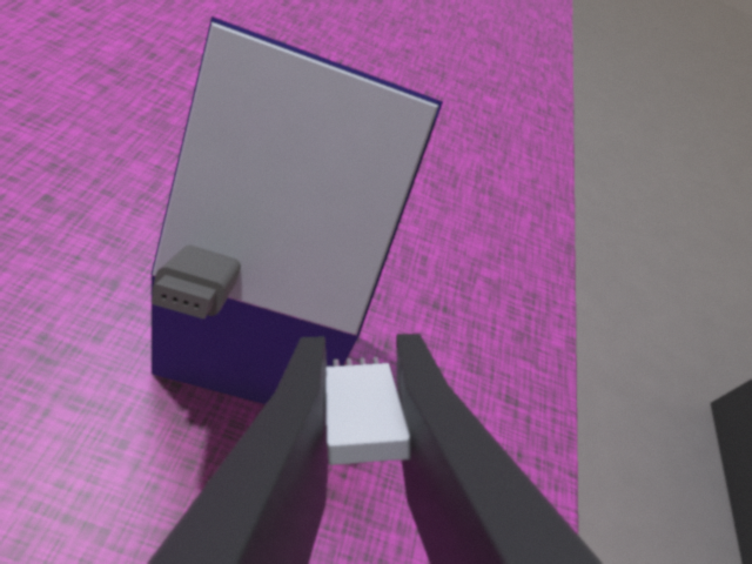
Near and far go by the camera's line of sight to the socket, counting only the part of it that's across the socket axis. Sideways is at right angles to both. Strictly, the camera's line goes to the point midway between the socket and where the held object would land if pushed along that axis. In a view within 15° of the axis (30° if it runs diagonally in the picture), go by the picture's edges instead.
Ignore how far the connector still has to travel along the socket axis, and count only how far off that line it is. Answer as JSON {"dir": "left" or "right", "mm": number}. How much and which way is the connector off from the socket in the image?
{"dir": "right", "mm": 38.4}
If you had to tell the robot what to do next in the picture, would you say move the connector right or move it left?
I'd say move it left.
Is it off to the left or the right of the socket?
right
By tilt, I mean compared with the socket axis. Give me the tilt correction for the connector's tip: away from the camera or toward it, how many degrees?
Toward the camera, 3°
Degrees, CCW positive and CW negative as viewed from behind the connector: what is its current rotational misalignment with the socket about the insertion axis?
20°
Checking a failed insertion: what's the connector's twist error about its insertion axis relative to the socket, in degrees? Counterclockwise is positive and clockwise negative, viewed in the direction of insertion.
20°
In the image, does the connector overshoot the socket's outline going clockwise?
No.
